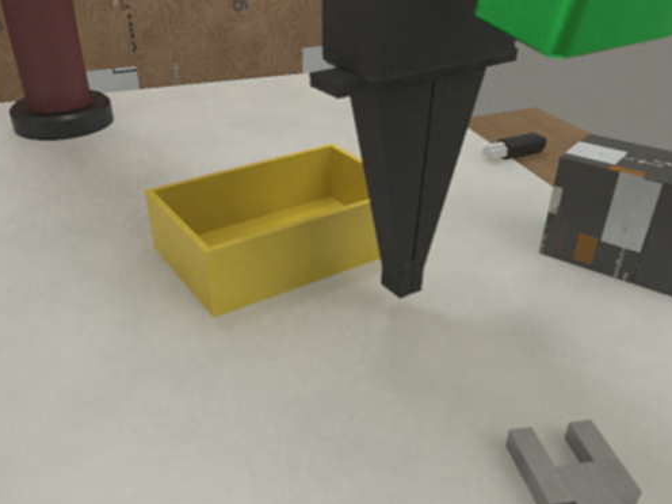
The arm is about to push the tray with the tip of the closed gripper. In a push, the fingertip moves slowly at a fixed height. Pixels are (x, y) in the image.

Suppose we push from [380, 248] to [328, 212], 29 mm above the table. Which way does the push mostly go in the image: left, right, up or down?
left

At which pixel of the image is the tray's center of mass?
[280, 228]

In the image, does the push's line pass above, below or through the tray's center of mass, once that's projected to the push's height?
Above it

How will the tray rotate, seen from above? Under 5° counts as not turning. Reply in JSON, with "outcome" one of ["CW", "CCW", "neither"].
{"outcome": "CCW"}
